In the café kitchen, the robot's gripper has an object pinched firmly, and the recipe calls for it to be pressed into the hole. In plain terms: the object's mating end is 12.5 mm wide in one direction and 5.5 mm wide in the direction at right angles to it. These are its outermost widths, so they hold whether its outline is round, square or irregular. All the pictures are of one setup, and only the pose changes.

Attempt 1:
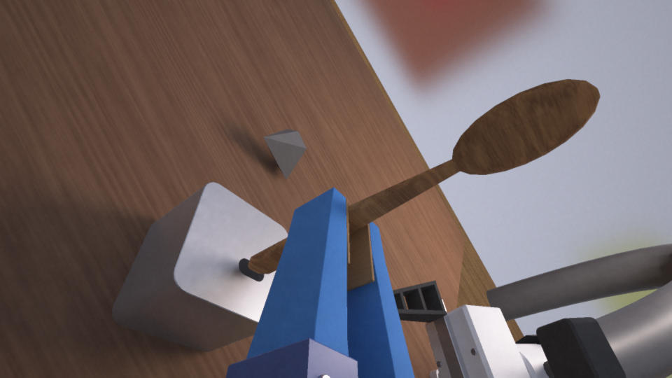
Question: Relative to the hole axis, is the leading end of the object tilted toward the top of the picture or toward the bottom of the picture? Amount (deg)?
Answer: 0 degrees
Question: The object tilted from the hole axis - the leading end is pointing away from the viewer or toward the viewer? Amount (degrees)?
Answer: 0 degrees
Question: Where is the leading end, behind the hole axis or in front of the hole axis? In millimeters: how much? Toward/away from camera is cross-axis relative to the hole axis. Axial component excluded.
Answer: 0.1 mm behind
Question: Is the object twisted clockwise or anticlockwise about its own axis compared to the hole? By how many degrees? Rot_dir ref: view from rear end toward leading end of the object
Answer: 0 degrees
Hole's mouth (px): [251, 270]
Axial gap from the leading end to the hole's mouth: 1.9 mm

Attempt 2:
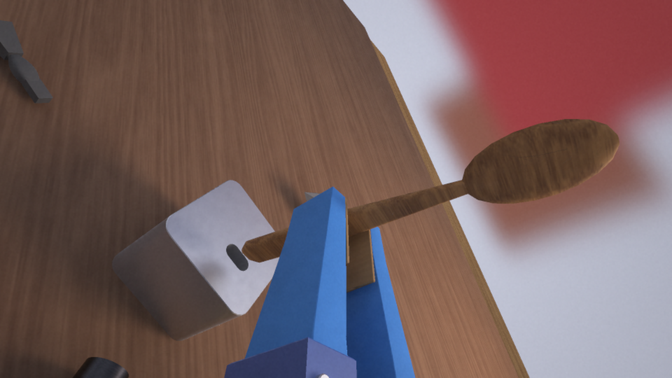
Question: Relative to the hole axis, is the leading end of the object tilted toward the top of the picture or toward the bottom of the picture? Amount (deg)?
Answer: 9 degrees up
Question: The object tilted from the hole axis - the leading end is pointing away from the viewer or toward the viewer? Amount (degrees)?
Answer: 0 degrees
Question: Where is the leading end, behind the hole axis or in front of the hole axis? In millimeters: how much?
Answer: 5.6 mm in front
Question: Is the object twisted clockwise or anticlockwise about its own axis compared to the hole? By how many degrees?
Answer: 18 degrees anticlockwise
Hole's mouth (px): [237, 257]
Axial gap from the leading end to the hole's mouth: 11.9 mm

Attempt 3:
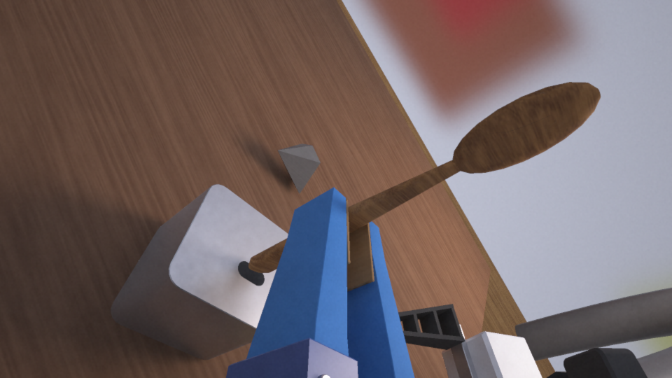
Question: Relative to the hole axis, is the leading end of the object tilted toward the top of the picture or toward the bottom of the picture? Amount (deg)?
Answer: 1 degree up
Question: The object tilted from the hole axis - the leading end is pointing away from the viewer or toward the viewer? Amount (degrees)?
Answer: 1 degree toward
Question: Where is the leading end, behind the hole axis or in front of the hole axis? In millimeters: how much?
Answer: 3.0 mm behind
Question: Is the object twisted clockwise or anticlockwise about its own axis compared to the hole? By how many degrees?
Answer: 13 degrees anticlockwise
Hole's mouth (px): [251, 273]
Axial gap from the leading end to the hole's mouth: 0.3 mm

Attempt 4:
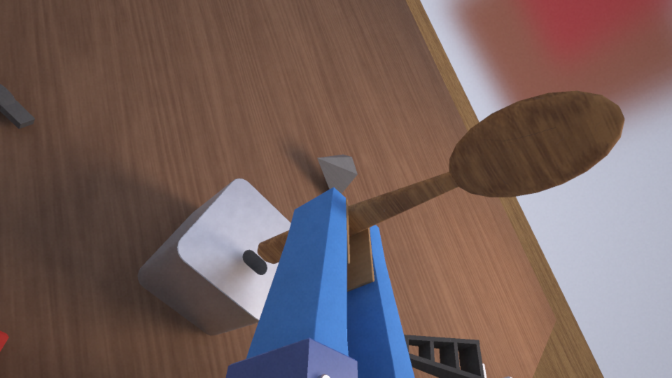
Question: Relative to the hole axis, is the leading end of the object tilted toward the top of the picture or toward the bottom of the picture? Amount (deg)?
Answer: 3 degrees up
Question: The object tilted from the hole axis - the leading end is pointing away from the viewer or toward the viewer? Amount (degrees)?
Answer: 0 degrees
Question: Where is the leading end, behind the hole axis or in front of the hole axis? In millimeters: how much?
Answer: 0.9 mm behind
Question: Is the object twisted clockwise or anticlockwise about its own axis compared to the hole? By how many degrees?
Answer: 3 degrees clockwise
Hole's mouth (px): [255, 262]
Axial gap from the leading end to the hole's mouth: 6.4 mm

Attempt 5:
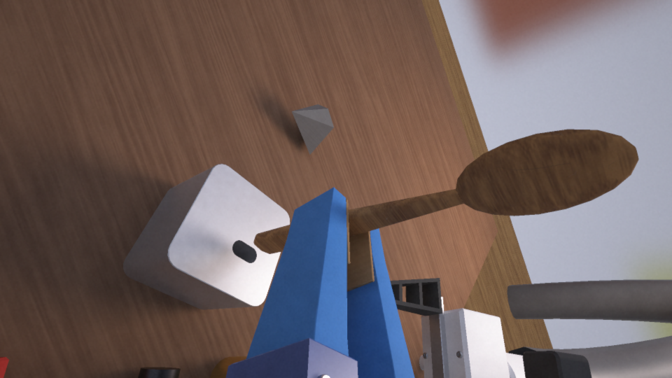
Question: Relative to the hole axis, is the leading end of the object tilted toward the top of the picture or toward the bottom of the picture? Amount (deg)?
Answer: 0 degrees
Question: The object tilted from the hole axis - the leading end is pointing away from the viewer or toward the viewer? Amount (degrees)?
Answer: 1 degree away
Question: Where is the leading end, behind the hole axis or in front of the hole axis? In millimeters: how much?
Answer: 1.2 mm behind
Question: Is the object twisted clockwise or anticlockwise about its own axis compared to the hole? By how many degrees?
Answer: 9 degrees clockwise
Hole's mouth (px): [244, 251]
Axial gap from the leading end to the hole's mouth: 10.2 mm

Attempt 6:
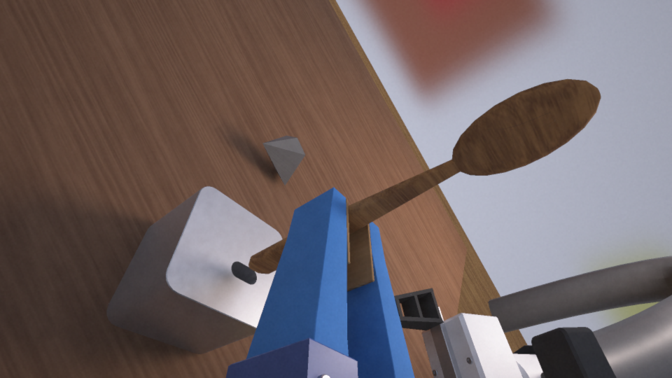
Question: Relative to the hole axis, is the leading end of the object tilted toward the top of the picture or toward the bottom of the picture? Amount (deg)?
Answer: 0 degrees
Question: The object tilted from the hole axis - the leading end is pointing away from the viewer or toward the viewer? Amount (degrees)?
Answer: 0 degrees
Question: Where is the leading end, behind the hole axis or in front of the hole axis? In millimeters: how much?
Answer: 0.0 mm
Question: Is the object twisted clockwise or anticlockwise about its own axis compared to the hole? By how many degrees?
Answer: 0 degrees
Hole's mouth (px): [244, 273]
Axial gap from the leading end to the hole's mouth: 7.1 mm

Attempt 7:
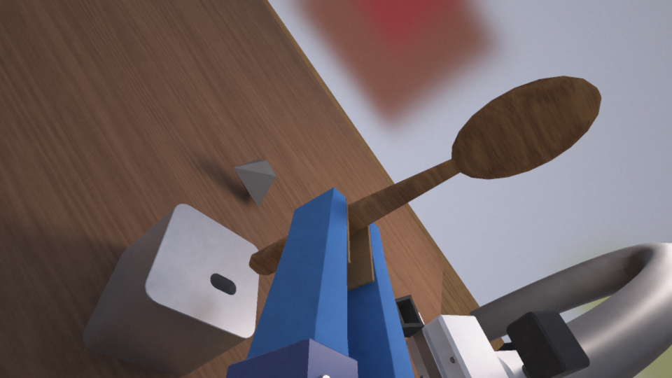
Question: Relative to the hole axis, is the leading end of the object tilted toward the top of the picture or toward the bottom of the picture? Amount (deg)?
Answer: 6 degrees up
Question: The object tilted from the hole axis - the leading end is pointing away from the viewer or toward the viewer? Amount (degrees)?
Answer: 7 degrees away
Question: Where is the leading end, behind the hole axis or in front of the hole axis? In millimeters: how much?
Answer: 0.4 mm behind
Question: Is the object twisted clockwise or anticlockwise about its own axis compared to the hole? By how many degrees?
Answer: 13 degrees clockwise
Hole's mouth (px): [223, 284]
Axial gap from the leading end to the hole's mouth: 19.3 mm

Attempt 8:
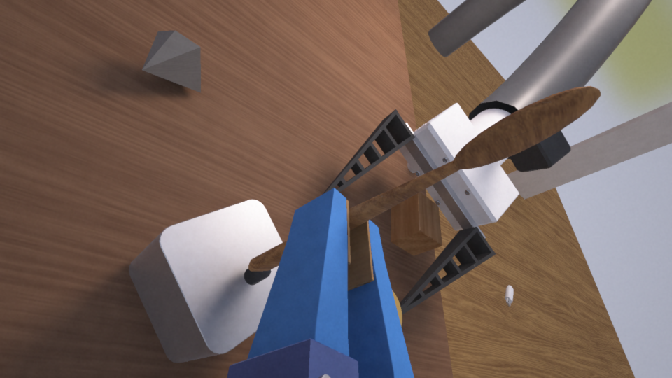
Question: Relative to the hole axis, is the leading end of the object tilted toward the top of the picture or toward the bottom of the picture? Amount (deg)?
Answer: 0 degrees
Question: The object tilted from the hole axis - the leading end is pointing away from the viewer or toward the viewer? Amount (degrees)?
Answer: 14 degrees toward
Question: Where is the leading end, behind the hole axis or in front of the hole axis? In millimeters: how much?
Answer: 2.7 mm in front
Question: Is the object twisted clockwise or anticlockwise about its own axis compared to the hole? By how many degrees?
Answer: 22 degrees clockwise
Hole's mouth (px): [258, 272]
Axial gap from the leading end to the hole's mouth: 3.6 mm
